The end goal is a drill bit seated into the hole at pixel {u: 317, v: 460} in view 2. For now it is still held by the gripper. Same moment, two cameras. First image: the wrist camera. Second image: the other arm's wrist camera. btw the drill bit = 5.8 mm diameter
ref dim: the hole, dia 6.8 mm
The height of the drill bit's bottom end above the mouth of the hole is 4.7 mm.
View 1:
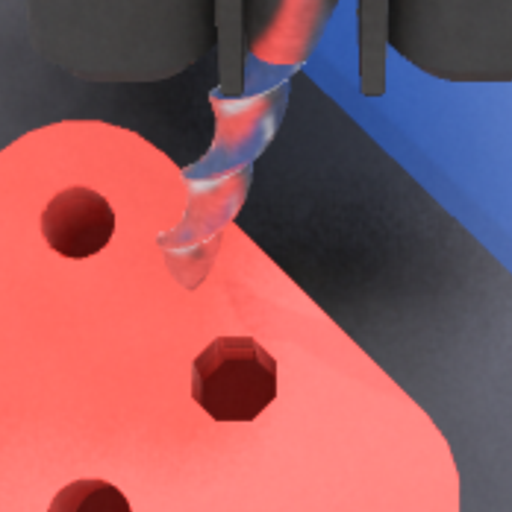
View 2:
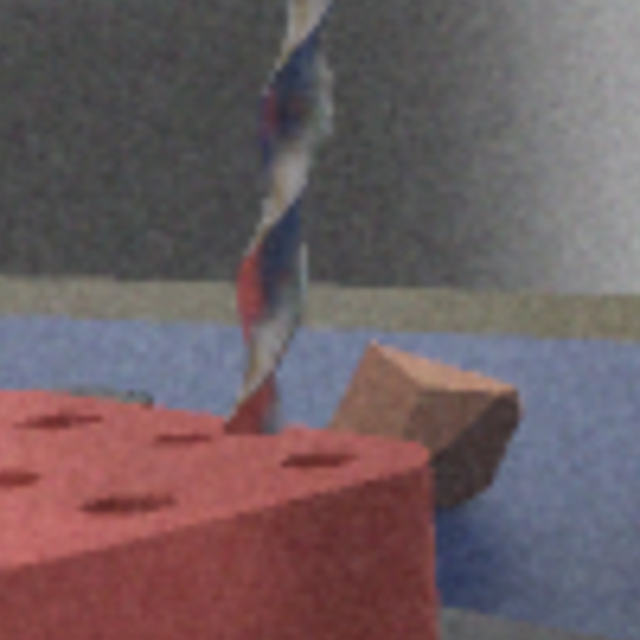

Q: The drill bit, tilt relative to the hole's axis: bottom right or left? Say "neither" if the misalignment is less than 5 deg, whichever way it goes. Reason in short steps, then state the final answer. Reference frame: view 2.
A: Bottom at [252, 429]
30 mm back along its center line: [299, 78]
If it were straight, that would be at [225, 62]
The difference has a component of 72.1 px right
At about 12.61 px/mm, that's 72.1 / 12.61 = 5.7 mm
Its top leans asin(5.7 / 30) = 11° that way, so its bottom points left
Final answer: Left
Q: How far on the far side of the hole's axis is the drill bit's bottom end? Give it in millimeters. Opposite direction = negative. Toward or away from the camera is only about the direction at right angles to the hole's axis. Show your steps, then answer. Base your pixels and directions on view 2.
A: View 2: bottom at [252, 429], hole at [317, 460]
View 1: bottom at [179, 262], hole at [78, 222]
Let g be the gap along the axis, d the offset away from view 2's camera, and s the offset to the right in view 2
s ≈ -5.2 mm
In view 2 it looks 2.8 mm out along the axis: 0.98 g + 0.19 d = 2.8
In view 1 it looks 5.5 mm across the axis (right is positive): -0.86 d + 0.5 s = 5.5
Solving: g = 4.7 mm, d = -9.4 mm
Final answer: -9.4
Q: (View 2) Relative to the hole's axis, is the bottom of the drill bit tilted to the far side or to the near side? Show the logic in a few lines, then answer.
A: If it were straight, the drill bit would be seen about 80° from end-on
It's seen about 67° from end-on
Its top leans 80 - 67 = 13° to the near side, so its bottom points to the far side
Final answer: Far side
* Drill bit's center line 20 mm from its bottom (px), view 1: [217, 174]
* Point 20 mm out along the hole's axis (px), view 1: [48, 178]
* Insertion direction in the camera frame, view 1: [0.00, 0.17, 0.99]
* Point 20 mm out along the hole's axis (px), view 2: [301, 227]
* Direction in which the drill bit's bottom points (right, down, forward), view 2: [-0.08, 0.93, 0.37]
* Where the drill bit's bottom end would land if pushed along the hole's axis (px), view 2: [256, 486]
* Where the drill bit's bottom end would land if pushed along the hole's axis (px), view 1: [183, 271]
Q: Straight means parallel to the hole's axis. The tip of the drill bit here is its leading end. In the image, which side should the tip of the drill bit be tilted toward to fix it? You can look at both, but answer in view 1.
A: Right
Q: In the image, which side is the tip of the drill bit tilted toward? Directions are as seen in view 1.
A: Left
